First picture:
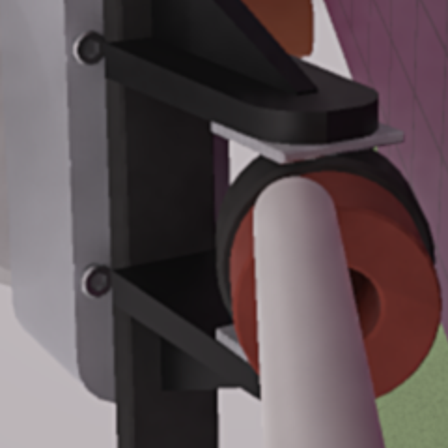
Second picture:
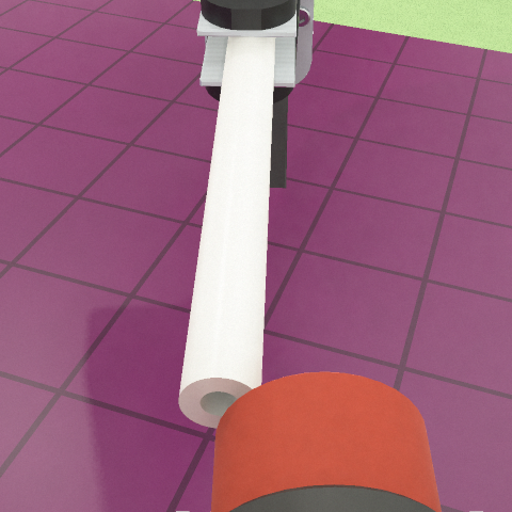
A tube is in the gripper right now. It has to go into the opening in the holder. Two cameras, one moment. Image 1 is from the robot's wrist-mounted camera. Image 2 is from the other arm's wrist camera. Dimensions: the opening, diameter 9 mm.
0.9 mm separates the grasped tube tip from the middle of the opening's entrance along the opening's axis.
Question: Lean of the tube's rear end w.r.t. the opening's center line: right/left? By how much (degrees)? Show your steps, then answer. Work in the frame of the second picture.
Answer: Tip at (219, 403)
50 mm back along its center line: (243, 129)
If it were straight, that would be at (234, 135)
The difference has a component of 9.2 px right
At about 6.63 px/mm, that's 9.2 / 6.63 = 1.4 mm
Its rear end leans asin(1.4 / 50) = 2° that way, so its tip points left
Final answer: 2 degrees right
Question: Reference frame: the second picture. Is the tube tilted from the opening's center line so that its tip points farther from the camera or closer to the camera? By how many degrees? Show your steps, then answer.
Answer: Tip at (219, 403)
50 mm back along its center line: (243, 129)
If it were straight, that would be at (234, 135)
The difference has a component of 6.5 px closer to the camera
At about 5.58 px/mm, that's 6.5 / 5.58 = 1.2 mm
Its rear end leans asin(1.2 / 50) = 1° that way, so its tip points farther from the camera
Final answer: 1 degree farther
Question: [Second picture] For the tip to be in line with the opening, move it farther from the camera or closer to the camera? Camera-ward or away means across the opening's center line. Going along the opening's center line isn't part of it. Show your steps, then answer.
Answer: The second picture: tip at (219, 403), opening at (320, 438)
The first picture: tip at (294, 216), opening at (338, 309)
Let g be the gap along the axis, d the offset away from the second picture's camera, and s the offset to the right in the second picture
s ≈ -10.4 mm
In the second picture it looks 3.9 mm out along the axis: 0.81 g - 0.58 d - 0.04 s = 3.9
In the first picture it looks -2.0 mm across the axis (right is positive): 0.97 d - 0.24 s = -2.0
Solving: g = 1.0 mm, d = -4.6 mm
Final answer: farther
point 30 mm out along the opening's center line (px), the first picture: (373, 447)
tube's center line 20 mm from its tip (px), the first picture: (304, 294)
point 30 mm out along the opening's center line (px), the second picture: (308, 249)
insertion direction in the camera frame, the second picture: [0.00, 0.60, -0.80]
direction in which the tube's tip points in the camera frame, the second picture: [-0.03, 0.62, -0.78]
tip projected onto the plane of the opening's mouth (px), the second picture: (219, 411)
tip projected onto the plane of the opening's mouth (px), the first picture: (293, 213)
